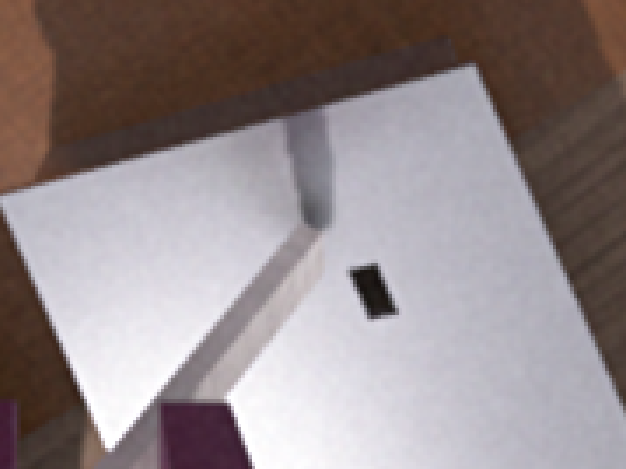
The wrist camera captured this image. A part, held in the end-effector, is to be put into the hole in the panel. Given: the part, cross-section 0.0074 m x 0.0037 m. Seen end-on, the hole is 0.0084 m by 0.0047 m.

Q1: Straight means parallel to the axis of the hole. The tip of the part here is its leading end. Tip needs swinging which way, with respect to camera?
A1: Away from the camera.
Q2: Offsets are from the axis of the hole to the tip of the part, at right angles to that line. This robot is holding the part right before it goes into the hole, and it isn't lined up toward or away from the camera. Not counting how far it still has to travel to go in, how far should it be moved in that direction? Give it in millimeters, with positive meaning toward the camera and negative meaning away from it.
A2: -7.8 mm
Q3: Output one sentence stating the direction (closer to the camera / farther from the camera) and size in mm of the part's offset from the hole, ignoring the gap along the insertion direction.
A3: The part is 7.8 mm closer to the camera.
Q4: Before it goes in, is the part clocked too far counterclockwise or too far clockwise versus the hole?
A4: clockwise
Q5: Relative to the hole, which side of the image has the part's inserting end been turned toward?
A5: Right
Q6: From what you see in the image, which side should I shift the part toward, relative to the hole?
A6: The right
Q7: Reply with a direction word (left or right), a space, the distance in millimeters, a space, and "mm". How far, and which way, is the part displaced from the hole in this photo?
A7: left 8.7 mm
